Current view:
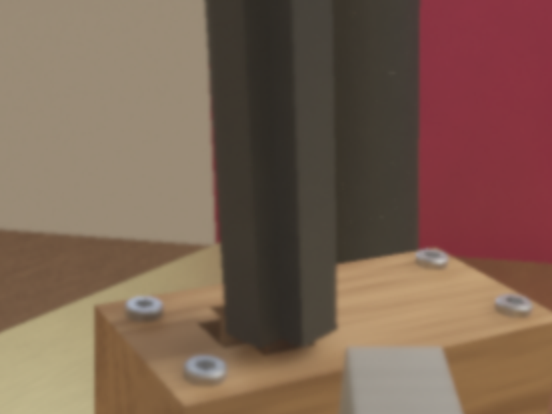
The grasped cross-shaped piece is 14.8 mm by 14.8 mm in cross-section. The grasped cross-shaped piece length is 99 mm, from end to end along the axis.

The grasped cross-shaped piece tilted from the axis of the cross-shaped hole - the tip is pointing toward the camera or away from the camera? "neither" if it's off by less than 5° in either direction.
neither
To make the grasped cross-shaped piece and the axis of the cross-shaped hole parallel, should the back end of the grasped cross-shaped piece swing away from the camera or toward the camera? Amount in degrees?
away, 1.4°
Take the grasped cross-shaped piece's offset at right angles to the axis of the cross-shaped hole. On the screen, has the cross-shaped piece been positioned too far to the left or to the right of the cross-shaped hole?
It has been positioned too far to the right.
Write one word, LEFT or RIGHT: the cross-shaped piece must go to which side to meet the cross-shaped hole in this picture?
LEFT
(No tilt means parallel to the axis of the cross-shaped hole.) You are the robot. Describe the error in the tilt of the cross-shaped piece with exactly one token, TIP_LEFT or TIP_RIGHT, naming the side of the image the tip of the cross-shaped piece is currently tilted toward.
TIP_RIGHT
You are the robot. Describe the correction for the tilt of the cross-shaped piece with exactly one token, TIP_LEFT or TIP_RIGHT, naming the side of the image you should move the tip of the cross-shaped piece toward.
TIP_LEFT
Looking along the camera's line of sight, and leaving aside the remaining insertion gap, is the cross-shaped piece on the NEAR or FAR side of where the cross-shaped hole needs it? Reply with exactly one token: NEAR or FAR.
NEAR
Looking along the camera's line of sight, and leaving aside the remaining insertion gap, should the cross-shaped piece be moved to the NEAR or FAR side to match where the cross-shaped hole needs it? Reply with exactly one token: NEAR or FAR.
FAR
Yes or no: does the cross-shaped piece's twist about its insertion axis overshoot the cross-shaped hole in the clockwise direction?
No
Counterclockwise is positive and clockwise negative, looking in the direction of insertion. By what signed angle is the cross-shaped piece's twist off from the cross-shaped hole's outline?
+14.4°
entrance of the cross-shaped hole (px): (261, 325)
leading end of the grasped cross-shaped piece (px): (281, 324)
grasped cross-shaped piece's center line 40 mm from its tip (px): (270, 36)
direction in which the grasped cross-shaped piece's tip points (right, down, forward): [0.05, 0.93, 0.37]
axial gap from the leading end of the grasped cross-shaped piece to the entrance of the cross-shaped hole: 2.1 mm
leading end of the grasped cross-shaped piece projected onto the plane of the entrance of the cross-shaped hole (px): (280, 338)
